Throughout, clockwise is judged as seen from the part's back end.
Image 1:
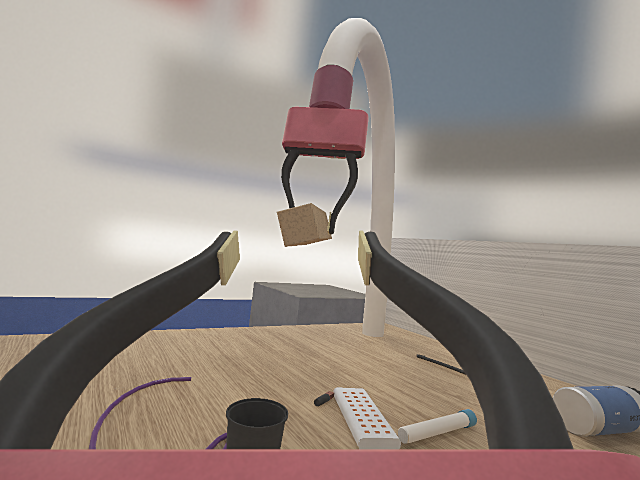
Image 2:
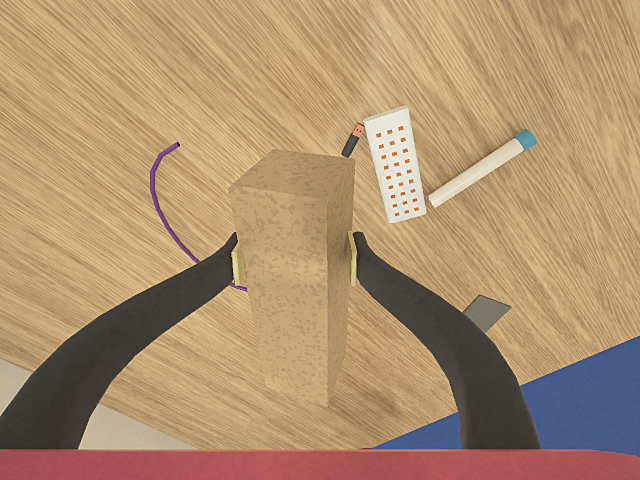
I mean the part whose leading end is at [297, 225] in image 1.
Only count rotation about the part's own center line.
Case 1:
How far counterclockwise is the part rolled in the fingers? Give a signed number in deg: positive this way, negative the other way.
-19

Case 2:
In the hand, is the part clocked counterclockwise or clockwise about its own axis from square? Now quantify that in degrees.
19 degrees clockwise

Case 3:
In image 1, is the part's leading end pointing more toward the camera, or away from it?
Toward
